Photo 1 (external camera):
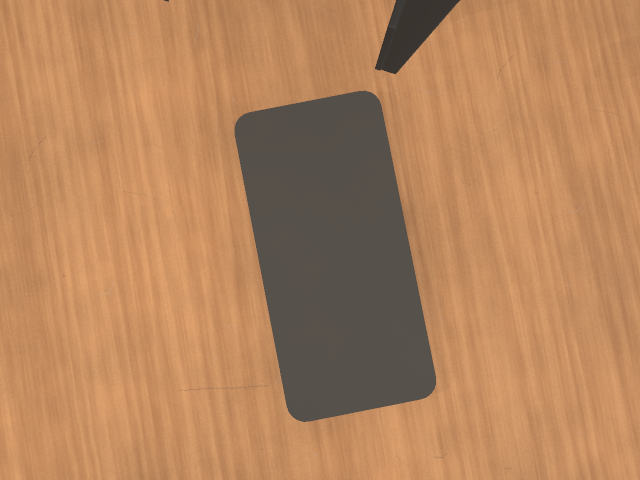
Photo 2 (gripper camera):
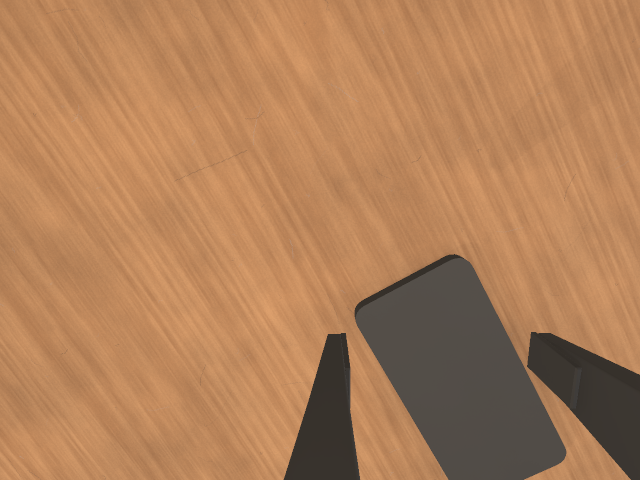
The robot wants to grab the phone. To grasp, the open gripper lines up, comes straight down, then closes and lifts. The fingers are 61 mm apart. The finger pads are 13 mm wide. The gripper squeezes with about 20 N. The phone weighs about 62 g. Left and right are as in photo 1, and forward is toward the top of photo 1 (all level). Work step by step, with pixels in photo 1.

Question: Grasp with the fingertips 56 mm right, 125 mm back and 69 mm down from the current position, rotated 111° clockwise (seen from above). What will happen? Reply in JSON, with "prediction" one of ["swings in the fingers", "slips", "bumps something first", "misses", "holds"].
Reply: Open fingertips: [376, 434] and [462, 327]
Their height above the table: 5 mm
Way in: clear.
The fingers overlap it by 3 mm from their tips.
They meet a corner or a slope.
That's too steep for friction to hold.
Answer: {"prediction": "slips"}
